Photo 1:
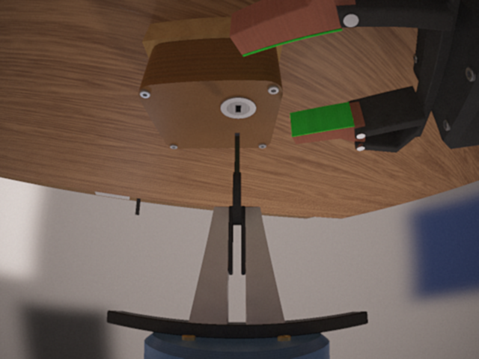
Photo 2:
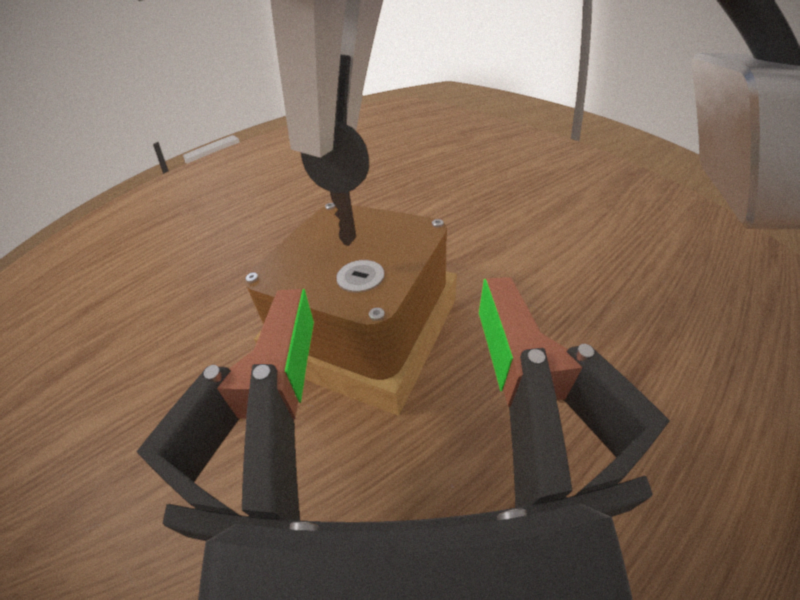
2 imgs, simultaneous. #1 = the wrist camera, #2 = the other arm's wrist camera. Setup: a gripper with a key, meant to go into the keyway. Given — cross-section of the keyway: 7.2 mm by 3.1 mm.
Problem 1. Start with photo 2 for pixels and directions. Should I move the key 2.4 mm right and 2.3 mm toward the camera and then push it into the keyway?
Yes. It's already straight, so go ahead.
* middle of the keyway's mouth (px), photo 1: (238, 108)
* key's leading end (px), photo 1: (237, 133)
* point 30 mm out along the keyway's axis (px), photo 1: (238, 158)
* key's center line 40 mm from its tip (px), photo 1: (237, 208)
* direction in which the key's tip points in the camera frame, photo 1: [0.00, -0.95, 0.32]
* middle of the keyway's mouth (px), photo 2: (360, 274)
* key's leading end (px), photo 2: (348, 243)
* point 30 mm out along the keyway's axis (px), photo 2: (349, 209)
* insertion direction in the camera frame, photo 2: [0.06, 0.73, 0.68]
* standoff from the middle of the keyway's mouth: 14.0 mm
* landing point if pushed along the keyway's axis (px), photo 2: (353, 272)
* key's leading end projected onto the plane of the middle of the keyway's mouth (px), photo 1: (237, 112)
